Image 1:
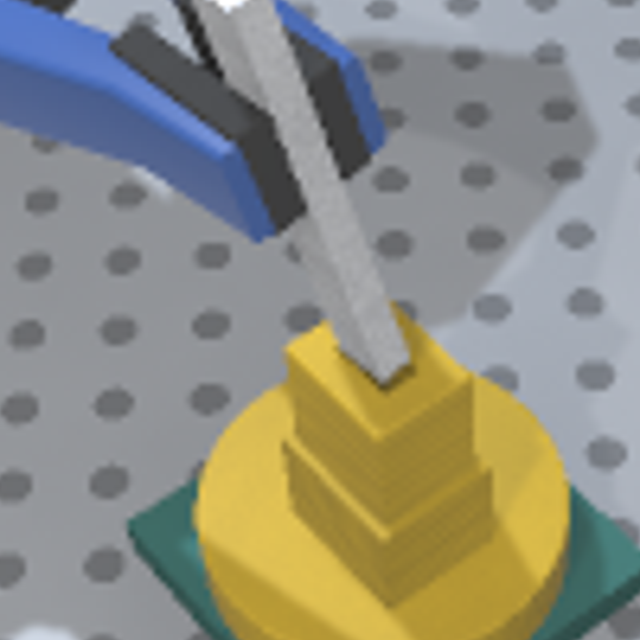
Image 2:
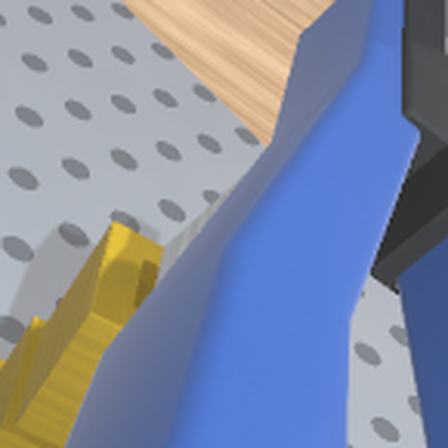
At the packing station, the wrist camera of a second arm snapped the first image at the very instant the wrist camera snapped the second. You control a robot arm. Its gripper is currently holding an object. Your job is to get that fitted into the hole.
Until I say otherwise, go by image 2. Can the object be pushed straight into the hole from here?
Not yet. Tilt the object's rear end 10.8° left and 4.9° away from the camera, pivoting on its bottom. Shift the object 1 mm left. Then guide it straight in.

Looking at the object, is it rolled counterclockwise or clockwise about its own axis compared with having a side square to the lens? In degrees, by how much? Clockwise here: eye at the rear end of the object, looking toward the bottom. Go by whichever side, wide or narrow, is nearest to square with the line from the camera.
23.5° counterclockwise
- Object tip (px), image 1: (374, 353)
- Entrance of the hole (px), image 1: (377, 360)
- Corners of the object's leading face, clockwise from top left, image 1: (339, 347), (367, 324), (410, 358), (382, 382)
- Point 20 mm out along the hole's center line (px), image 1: (371, 281)
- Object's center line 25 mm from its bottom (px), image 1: (334, 255)
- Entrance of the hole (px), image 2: (161, 294)
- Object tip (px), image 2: (174, 282)
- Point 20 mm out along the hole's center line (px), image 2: (227, 200)
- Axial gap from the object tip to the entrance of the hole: 3 mm
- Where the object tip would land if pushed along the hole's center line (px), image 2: (165, 295)
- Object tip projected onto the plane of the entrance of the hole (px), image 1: (375, 363)
